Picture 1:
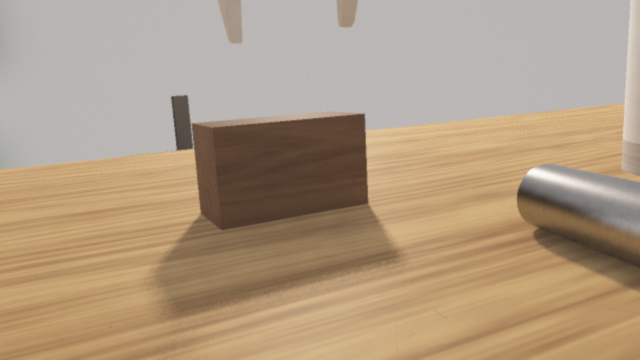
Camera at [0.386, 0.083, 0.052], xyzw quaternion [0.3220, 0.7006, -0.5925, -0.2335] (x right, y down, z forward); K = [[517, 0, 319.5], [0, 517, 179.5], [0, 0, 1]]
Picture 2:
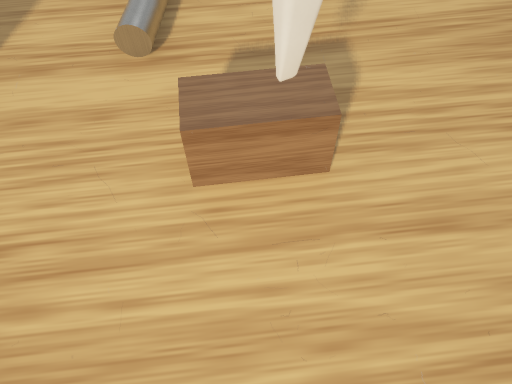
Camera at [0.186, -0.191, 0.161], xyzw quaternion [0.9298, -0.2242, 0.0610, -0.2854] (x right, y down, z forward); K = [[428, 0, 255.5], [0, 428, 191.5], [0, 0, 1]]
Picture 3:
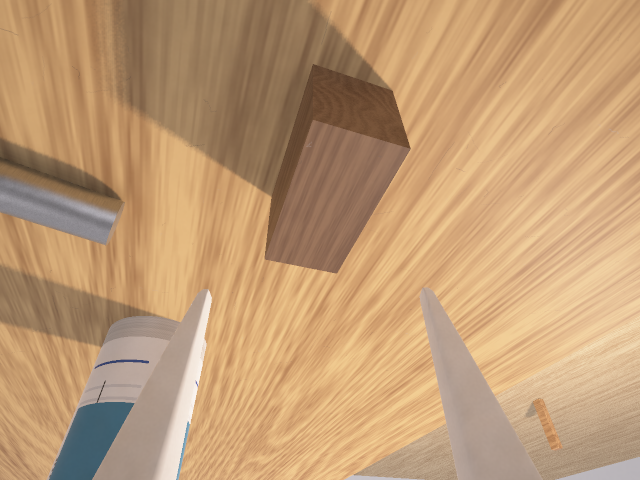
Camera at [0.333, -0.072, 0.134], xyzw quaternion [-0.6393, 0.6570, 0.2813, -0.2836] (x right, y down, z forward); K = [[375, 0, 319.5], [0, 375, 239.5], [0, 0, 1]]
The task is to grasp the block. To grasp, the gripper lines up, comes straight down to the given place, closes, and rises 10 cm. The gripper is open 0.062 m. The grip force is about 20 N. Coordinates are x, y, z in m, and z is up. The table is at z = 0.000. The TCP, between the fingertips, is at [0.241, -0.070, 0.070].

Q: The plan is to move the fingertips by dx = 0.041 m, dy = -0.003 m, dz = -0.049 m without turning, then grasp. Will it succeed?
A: No

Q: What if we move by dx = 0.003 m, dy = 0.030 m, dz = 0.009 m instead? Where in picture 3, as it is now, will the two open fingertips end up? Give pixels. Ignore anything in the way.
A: [90, 317] and [318, 315]

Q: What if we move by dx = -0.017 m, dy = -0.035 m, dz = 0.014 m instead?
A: [331, 362] and [536, 360]
